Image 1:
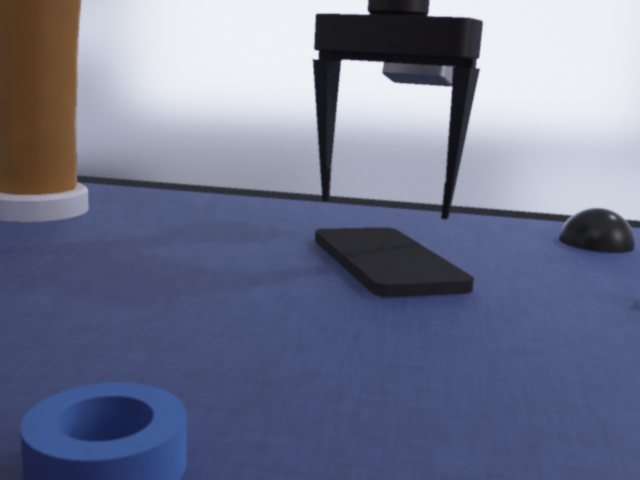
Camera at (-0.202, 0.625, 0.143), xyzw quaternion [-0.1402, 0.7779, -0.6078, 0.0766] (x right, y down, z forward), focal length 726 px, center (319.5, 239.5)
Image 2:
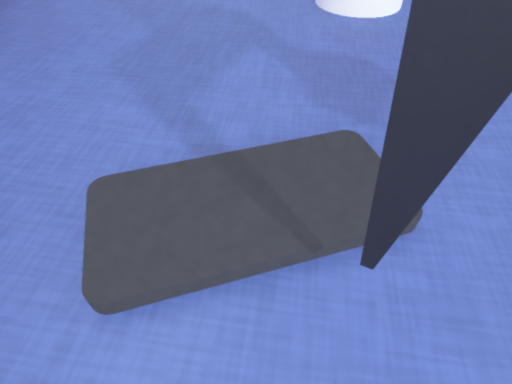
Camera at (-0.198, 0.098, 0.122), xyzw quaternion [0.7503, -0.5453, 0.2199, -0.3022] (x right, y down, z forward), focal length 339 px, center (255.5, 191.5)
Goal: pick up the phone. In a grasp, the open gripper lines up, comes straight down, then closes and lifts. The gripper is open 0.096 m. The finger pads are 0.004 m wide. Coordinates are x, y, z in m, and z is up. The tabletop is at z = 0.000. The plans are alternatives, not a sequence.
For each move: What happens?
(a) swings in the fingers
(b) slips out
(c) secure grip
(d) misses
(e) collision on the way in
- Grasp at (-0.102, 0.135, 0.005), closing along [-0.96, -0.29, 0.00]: c
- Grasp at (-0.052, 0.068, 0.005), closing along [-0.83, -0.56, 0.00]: d
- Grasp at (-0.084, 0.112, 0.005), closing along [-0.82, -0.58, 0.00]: c
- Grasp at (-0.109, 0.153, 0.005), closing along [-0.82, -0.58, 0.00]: c
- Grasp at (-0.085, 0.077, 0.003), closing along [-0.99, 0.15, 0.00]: b
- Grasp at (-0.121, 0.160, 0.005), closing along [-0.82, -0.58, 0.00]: c
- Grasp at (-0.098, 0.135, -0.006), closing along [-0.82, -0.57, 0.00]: e
